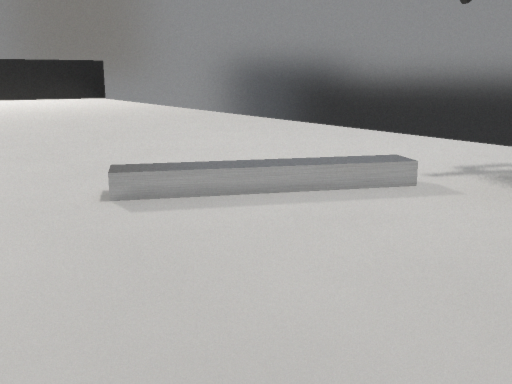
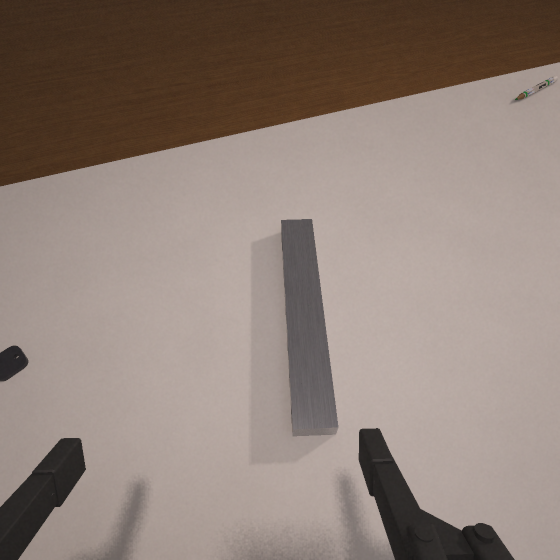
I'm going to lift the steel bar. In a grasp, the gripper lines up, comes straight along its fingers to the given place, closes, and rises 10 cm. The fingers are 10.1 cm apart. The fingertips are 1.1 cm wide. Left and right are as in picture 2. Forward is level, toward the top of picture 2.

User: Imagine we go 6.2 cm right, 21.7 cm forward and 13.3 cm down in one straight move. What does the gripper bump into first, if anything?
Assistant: The table
